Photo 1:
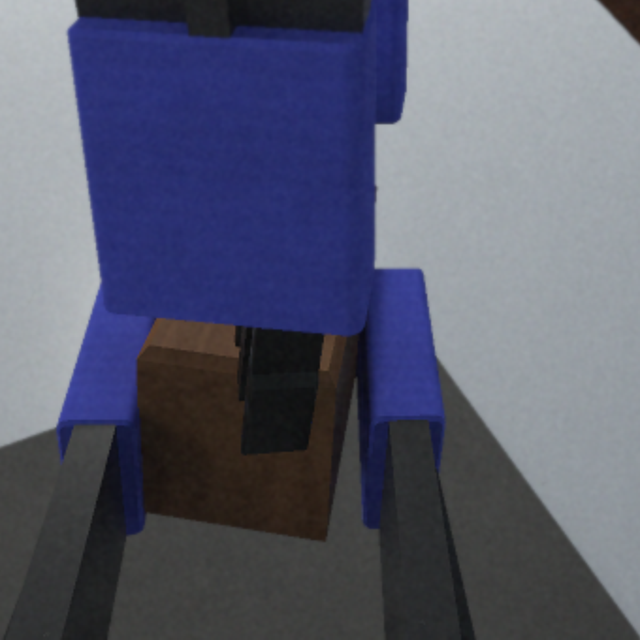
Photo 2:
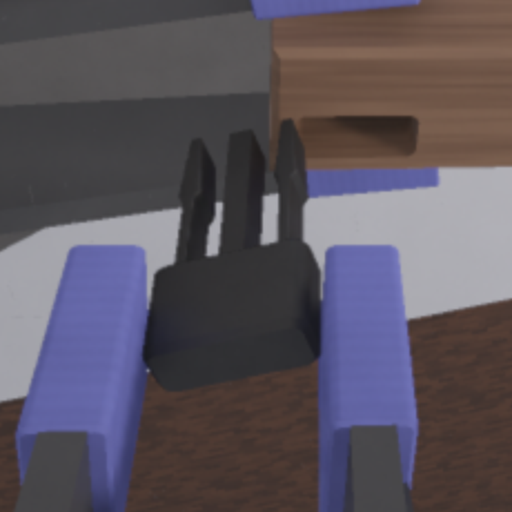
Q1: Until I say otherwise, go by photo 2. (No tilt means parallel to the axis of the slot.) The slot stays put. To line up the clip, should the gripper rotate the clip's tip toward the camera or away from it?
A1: Rotate the tip 4° away from the camera.
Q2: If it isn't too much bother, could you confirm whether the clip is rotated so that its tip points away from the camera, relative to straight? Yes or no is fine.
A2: No
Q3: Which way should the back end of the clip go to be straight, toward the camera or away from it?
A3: Toward the camera, by 4°.
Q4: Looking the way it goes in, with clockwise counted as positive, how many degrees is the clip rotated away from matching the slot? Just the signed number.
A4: -18
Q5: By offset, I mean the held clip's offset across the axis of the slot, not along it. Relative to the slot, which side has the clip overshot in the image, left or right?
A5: Left
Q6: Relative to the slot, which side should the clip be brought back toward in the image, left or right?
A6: Right
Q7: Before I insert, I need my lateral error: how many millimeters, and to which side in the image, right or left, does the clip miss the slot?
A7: 17.7 mm, left
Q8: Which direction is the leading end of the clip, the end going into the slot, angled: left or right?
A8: right
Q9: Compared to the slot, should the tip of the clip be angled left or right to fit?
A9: Left.
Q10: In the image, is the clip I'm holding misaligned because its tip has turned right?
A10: Yes
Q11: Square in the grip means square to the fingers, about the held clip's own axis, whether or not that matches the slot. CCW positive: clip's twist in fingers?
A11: +18°
